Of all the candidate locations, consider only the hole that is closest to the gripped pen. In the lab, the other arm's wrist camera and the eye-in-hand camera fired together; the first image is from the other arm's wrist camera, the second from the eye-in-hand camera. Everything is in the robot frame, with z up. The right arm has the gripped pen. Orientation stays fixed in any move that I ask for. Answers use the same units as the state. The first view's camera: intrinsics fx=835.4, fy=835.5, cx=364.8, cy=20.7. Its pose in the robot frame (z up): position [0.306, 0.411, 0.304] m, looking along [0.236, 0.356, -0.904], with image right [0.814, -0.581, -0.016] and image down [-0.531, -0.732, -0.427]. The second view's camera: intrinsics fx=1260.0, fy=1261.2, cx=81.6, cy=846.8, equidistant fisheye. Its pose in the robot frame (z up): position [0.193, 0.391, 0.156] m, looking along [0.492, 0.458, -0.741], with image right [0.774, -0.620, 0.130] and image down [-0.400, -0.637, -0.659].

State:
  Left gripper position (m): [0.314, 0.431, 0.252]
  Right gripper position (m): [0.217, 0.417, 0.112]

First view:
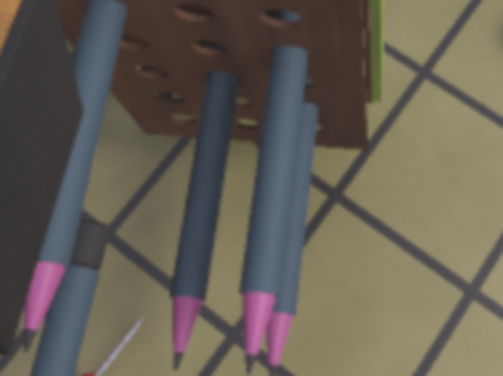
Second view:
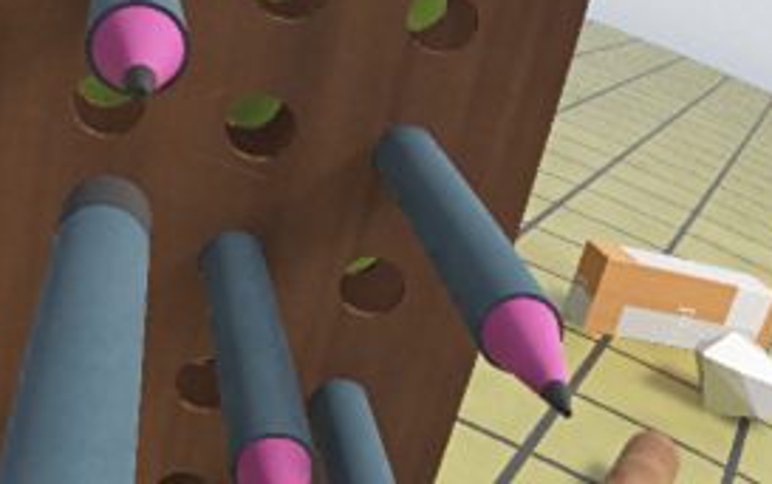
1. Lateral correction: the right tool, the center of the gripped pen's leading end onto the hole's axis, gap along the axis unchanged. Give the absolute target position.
[0.217, 0.417, 0.112]

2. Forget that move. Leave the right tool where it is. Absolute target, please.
[0.217, 0.417, 0.112]
